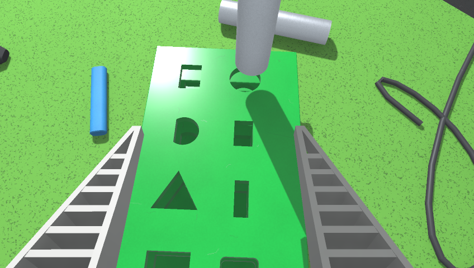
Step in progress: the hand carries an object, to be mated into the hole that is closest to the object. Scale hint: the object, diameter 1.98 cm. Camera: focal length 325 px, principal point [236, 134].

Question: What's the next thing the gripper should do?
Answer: Move the object 3 mm left and 1 mm away from the camera. Then push it straight in.

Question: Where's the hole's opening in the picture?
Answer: [245, 78]

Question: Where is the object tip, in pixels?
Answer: [251, 62]

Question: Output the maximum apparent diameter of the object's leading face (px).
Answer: 33

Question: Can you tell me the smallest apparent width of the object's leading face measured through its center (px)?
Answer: 27

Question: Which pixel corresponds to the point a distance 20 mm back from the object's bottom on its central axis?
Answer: [254, 39]

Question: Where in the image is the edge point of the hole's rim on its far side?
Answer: [246, 66]

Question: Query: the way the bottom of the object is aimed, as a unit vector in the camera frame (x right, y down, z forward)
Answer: [-0.03, 0.42, 0.91]

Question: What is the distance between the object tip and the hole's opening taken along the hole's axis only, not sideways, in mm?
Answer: 18

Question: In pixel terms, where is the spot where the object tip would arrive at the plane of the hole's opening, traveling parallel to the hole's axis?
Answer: [250, 80]
